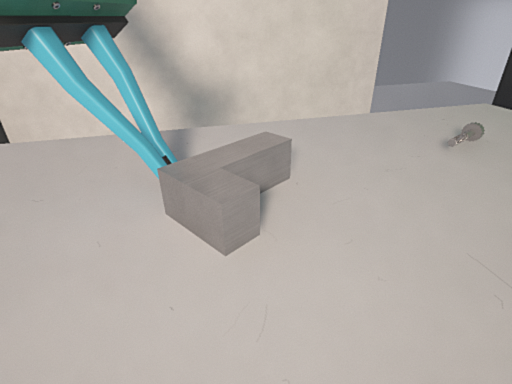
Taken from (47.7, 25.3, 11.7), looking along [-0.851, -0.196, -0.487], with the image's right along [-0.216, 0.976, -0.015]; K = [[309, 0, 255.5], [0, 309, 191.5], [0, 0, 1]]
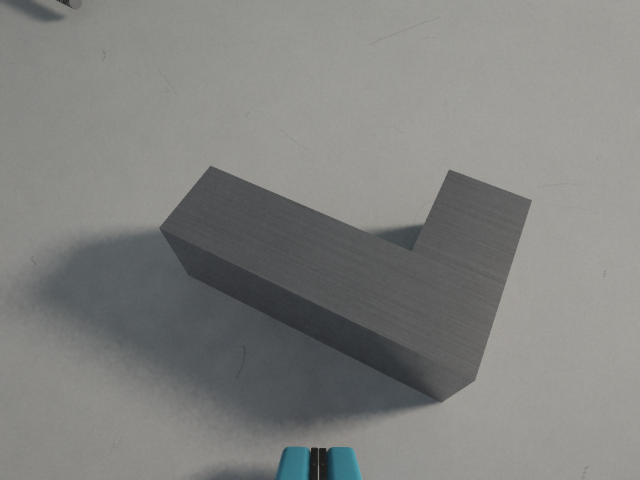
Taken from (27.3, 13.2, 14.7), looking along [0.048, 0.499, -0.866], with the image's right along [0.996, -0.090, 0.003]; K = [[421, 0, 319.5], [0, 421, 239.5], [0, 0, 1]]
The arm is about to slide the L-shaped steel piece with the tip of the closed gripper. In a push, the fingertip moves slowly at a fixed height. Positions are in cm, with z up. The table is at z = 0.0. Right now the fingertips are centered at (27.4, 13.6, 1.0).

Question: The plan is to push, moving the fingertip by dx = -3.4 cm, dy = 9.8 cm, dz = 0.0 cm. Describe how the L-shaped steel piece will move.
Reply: It slides, and turns clockwise by about 25° (seen from above).

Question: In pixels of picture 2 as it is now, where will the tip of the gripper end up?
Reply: (210, 196)

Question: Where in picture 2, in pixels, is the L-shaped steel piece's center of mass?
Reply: (359, 273)
